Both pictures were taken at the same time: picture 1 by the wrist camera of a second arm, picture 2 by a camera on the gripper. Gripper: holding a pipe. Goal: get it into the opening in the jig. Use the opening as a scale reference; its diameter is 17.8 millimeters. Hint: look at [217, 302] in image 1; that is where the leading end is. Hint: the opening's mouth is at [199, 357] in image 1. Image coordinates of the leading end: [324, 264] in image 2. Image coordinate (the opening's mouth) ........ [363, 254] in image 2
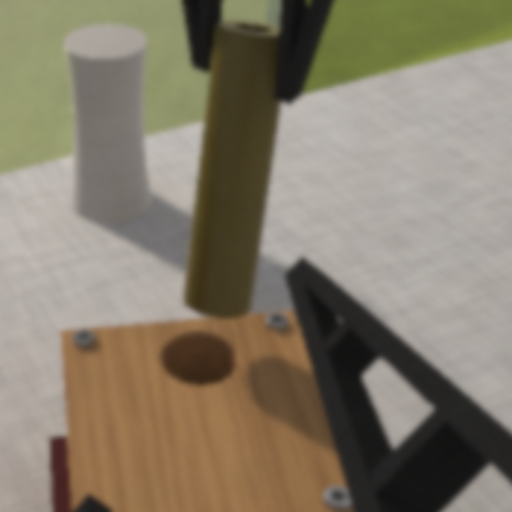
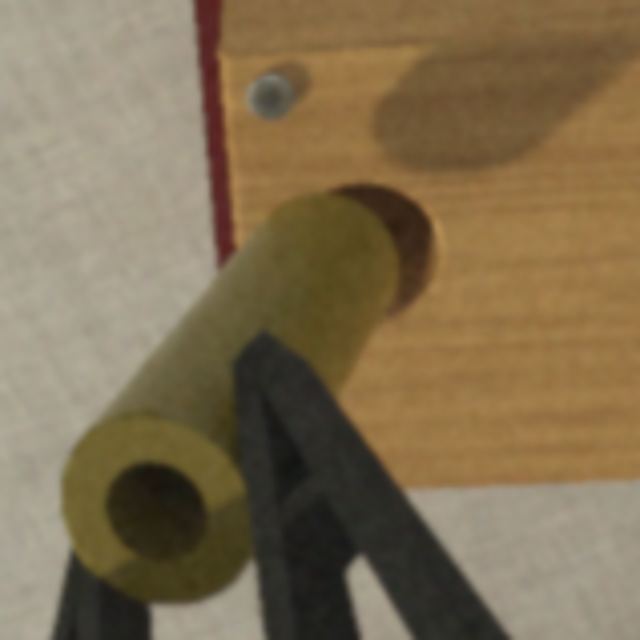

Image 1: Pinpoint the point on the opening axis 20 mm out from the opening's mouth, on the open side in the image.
[200, 290]

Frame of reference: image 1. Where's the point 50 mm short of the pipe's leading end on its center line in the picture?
[244, 96]

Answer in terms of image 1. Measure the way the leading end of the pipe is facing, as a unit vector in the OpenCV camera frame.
[-0.10, 0.95, 0.29]

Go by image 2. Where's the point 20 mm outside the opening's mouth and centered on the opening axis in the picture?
[373, 333]

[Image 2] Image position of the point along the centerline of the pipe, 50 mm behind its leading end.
[206, 437]

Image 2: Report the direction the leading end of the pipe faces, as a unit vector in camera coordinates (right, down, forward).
[0.31, -0.17, 0.93]

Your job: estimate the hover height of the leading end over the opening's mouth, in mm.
12 mm

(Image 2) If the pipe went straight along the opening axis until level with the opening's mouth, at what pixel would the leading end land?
[321, 219]

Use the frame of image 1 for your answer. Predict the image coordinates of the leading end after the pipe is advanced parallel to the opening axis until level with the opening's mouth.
[216, 342]

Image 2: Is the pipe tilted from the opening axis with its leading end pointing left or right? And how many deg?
right, 12.5°

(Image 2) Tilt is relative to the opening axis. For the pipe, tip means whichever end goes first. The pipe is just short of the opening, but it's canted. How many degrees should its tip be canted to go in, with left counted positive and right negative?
+12.5°

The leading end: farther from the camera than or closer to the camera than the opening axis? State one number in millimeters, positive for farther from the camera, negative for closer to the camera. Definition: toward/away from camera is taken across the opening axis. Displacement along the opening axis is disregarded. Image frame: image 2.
-5

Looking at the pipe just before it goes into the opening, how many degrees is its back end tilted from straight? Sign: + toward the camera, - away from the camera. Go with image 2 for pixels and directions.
+8.5°

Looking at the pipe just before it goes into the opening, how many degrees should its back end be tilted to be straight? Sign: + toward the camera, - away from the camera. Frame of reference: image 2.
-8.5°

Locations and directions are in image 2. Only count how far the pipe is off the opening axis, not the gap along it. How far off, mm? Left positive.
5 mm

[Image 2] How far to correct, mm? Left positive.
-5 mm

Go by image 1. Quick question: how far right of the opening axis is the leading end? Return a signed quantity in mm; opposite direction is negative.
4

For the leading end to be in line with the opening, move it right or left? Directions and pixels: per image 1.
left

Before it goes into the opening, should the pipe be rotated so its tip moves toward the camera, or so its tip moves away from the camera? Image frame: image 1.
It should be rotated so its tip moves away from the camera.

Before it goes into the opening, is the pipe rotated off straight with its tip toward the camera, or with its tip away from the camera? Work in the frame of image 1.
It's rotated with its tip toward the camera.
